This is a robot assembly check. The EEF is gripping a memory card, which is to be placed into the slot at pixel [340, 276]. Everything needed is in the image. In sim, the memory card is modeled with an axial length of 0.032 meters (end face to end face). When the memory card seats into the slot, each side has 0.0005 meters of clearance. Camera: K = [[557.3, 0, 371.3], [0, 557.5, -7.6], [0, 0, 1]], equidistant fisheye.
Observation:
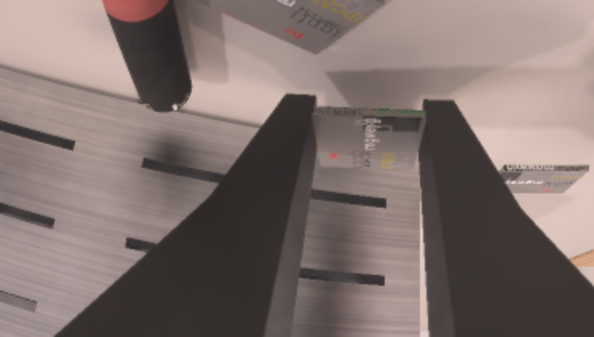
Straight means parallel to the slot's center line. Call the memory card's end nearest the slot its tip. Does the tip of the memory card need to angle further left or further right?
Further left
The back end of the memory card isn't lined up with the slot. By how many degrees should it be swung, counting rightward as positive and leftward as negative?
+15.9°
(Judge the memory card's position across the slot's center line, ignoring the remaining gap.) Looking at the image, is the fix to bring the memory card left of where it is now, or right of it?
The fix is to bring it left.
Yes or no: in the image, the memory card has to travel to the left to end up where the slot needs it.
Yes
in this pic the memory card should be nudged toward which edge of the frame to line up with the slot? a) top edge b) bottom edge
b
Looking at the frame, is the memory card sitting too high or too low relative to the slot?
Too high
